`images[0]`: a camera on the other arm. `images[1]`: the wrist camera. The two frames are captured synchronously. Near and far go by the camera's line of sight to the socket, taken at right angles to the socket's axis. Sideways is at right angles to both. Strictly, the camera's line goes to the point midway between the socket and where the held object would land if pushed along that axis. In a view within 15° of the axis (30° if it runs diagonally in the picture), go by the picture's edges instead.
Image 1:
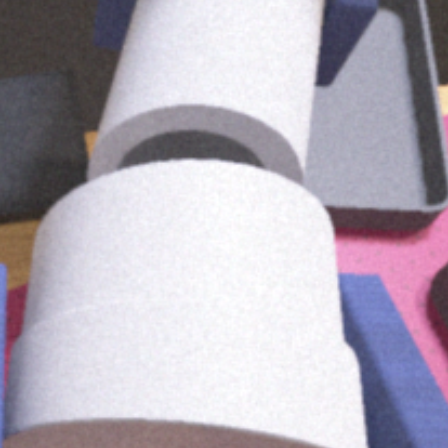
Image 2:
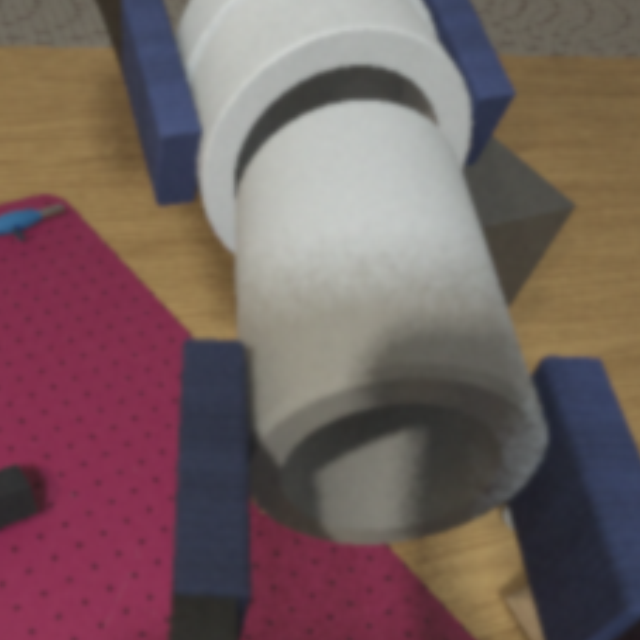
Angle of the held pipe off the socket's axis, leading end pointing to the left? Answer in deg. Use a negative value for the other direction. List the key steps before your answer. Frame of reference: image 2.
Leading end at [345, 210]
50 mm back along its center line: [381, 431]
If it were straight, that would be at [434, 429]
The difference has a component of 49.4 px to the left
At about 7.66 px/mm, that's 49.4 / 7.66 = 6.4 mm
Its tail end leans asin(6.4 / 50) = 7° that way, so its leading end points to the right
So: -7
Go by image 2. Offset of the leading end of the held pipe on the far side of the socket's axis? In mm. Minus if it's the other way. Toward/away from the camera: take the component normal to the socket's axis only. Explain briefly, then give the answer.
Image 2: leading end at [345, 210], socket at [335, 171]
Image 1: leading end at [187, 186], socket at [171, 255]
Let g be the gap along the axis, d the offset away from image 2's camera, and s the offset to the right in image 2
s ≈ -1.0 mm
In image 2 it looks 6.7 mm out along the axis: 0.59 g + 0.81 d = 6.7
In image 1 it looks 13.1 mm out along the axis: 0.84 g - 0.39 d + 0.38 s = 13.1
Solving: g = 14.9 mm, d = -2.6 mm
So: -2.6
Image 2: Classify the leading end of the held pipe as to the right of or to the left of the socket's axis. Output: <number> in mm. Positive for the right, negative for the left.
-1.0
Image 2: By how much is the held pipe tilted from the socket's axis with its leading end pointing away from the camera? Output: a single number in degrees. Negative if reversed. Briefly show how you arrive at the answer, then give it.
Leading end at [345, 210]
50 mm back along its center line: [381, 431]
If it were straight, that would be at [434, 429]
The difference has a component of 14.5 px nearer to the camera
At about 4.15 px/mm, that's 14.5 / 4.15 = 3.5 mm
Its tail end leans asin(3.5 / 50) = 4° that way, so its leading end points further from the camera
So: 4
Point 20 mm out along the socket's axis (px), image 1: [174, 169]
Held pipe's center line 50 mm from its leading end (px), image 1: [224, 12]
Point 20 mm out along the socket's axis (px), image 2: [362, 236]
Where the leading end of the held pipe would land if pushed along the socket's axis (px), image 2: [326, 163]
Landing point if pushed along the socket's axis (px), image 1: [186, 251]
